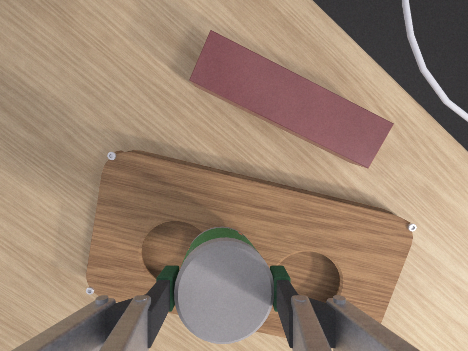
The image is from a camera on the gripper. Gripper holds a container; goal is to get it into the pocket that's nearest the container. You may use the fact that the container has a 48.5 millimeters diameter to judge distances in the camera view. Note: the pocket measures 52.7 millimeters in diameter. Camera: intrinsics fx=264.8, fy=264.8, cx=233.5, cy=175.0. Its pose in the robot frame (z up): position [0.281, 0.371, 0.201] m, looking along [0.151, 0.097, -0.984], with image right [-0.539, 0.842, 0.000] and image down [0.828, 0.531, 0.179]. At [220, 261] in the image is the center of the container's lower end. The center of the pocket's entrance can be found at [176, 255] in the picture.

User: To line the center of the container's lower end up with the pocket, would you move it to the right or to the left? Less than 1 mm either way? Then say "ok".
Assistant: left
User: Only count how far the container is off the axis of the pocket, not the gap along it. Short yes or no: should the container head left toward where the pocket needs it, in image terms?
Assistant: Yes
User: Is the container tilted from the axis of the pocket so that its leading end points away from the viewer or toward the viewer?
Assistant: away
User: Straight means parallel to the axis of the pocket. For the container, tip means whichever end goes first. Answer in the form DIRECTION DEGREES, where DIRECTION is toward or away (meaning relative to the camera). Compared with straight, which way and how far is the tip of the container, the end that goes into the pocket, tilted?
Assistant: away 15
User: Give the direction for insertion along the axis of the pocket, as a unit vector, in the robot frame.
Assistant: [0.00, 0.00, -1.00]
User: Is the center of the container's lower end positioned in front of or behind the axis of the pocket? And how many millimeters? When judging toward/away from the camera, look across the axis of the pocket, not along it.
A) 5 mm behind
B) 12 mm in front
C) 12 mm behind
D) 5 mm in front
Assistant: B
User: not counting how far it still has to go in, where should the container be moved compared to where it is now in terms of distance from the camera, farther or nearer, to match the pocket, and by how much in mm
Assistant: farther, 12 mm
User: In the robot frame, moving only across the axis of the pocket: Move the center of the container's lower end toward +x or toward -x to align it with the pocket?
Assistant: +x
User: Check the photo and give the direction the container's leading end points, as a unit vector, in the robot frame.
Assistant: [0.25, 0.06, -0.97]
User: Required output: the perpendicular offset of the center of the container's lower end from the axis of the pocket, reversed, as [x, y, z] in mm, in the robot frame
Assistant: [20.4, -27.3, 0.0]
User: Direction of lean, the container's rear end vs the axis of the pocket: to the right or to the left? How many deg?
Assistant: right, 1°
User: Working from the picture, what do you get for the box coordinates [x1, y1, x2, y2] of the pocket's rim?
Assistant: [141, 221, 211, 286]
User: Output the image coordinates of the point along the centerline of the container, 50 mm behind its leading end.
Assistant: [224, 286]
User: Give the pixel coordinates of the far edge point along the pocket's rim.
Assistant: [168, 285]
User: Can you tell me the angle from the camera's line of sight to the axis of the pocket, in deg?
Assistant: 29°
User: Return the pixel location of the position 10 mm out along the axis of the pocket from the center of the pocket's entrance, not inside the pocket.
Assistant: [173, 261]
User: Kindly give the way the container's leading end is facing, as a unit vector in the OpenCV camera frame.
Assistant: [-0.09, 0.06, 0.99]
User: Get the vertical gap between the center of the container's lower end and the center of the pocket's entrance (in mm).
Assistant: 14 mm
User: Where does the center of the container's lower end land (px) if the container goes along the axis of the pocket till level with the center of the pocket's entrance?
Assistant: [221, 252]
